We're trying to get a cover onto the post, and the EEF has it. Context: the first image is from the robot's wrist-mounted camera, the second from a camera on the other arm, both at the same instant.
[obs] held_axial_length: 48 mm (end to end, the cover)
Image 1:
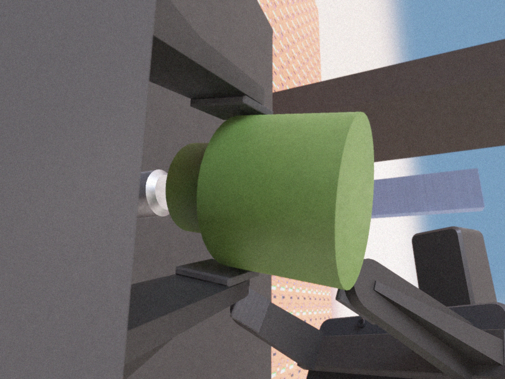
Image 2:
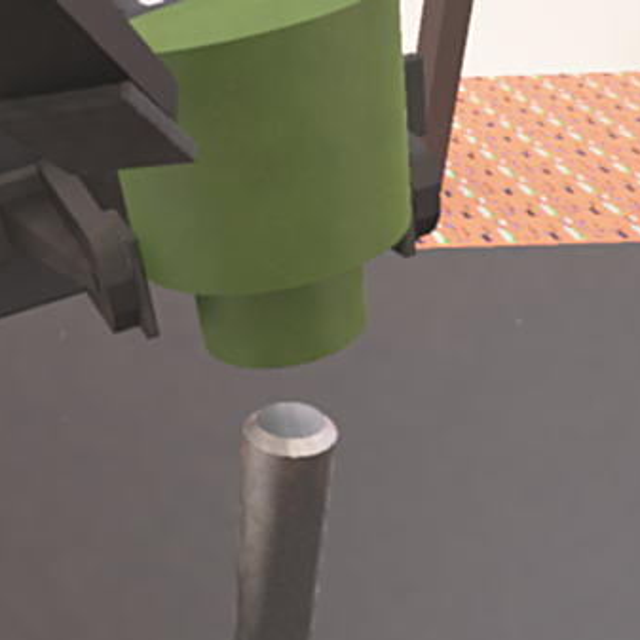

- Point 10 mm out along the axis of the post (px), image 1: [192, 189]
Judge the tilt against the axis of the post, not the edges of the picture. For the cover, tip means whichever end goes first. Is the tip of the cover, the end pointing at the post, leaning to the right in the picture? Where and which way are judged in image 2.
Yes
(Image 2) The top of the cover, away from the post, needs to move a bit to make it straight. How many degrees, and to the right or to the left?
11.0° to the right
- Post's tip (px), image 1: [166, 192]
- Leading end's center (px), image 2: [283, 329]
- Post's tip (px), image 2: [290, 420]
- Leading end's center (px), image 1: [194, 187]
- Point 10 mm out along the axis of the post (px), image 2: [295, 367]
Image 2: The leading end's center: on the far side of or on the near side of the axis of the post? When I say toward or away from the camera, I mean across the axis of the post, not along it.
Far side
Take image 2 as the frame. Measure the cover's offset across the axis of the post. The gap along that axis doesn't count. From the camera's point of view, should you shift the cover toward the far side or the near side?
The near side
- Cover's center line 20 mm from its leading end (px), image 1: [254, 192]
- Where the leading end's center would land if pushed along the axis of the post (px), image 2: [278, 404]
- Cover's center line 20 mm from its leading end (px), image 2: [267, 210]
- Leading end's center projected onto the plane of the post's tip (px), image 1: [156, 192]
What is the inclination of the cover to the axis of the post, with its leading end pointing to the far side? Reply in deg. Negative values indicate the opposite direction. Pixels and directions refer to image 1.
5.0
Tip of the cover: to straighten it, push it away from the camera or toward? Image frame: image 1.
Toward
